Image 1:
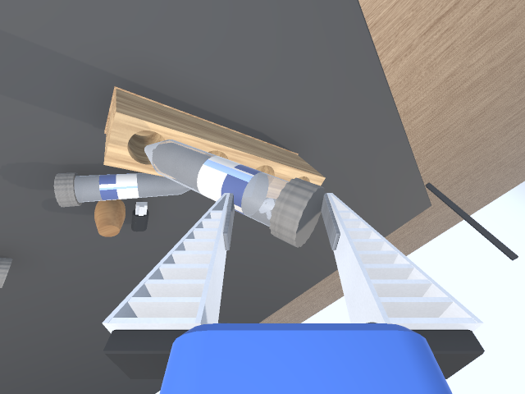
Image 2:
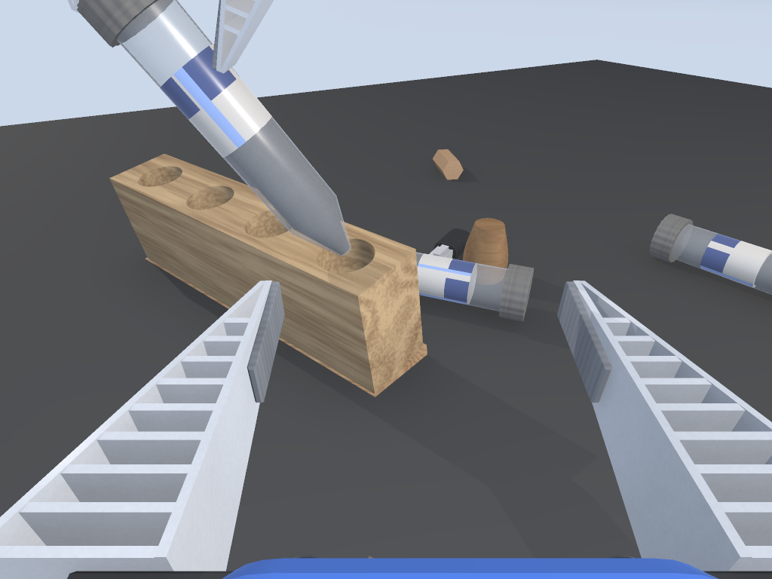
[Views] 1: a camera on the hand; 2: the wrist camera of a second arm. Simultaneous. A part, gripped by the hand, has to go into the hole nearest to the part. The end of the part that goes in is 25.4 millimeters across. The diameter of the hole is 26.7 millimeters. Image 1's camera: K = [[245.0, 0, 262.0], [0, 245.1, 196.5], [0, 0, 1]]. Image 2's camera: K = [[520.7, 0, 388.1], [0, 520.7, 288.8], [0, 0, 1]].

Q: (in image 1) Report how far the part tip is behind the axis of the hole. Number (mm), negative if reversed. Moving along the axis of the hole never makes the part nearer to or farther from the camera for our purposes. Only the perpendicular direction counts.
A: 0

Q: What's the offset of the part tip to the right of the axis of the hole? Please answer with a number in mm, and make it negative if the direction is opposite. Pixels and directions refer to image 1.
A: 0

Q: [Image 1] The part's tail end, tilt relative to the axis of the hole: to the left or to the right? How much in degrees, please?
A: Right, 30.0°

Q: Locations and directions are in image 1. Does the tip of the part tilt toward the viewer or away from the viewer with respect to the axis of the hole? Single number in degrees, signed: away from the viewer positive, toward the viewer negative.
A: 2.9

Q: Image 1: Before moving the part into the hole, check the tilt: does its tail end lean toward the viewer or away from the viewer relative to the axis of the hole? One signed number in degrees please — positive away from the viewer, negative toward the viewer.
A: -2.9

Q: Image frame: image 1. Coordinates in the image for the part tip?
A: [148, 149]

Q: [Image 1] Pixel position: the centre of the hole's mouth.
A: [148, 148]

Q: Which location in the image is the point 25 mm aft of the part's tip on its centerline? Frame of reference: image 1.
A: [171, 158]

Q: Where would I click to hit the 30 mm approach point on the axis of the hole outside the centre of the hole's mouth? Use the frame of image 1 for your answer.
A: [152, 167]

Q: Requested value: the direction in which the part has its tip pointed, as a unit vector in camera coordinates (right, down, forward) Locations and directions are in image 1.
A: [-0.82, -0.34, 0.45]

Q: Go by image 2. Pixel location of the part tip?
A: [345, 251]

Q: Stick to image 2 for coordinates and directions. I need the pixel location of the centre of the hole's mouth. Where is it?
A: [345, 255]

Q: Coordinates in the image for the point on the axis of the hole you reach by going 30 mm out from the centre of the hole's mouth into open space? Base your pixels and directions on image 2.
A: [335, 196]

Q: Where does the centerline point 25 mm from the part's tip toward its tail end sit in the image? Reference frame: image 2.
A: [310, 210]

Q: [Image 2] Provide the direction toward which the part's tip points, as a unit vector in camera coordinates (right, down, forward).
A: [0.58, 0.68, 0.45]

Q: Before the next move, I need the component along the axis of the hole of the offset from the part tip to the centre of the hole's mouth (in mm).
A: 2 mm

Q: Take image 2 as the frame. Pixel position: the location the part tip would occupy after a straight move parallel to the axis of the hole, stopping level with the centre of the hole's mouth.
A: [346, 254]

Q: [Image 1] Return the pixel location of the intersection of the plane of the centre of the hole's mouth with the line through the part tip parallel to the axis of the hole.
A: [148, 148]
